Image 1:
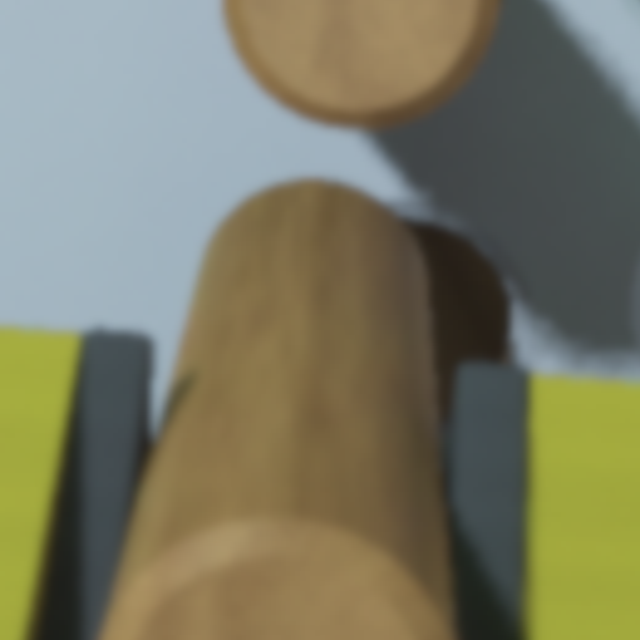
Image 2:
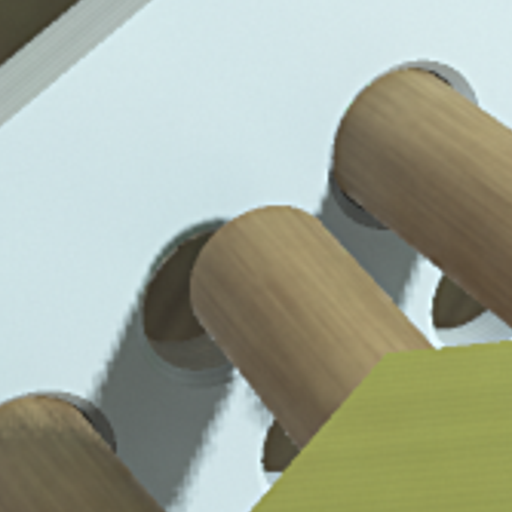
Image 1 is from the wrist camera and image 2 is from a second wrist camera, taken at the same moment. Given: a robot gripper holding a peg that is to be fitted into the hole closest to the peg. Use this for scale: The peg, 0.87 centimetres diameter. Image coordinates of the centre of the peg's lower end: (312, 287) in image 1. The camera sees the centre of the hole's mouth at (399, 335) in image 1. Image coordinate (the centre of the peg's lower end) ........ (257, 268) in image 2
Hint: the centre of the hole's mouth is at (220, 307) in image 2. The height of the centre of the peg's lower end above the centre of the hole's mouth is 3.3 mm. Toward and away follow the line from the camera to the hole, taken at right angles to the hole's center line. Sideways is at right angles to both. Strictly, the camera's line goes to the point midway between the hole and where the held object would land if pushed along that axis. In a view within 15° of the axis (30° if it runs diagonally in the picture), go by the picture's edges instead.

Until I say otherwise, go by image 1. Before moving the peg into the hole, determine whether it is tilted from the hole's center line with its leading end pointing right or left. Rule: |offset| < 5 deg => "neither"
neither
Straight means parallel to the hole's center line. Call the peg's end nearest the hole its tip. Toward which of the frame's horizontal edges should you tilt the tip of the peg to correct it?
Toward the bottom edge
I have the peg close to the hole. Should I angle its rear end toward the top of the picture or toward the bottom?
Top
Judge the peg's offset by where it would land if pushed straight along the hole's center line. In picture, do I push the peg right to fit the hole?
Yes
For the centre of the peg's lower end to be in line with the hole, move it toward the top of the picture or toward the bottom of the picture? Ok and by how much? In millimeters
2.4 mm down
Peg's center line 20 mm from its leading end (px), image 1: (299, 429)
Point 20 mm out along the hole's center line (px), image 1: (398, 433)
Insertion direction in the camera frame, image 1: [0.03, -0.19, 0.98]
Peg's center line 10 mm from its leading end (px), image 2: (337, 363)
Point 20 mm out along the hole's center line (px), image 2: (404, 485)
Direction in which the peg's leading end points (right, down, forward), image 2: [-0.51, -0.58, 0.63]
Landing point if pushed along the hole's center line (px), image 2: (229, 243)
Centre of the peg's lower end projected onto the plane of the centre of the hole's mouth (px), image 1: (314, 275)
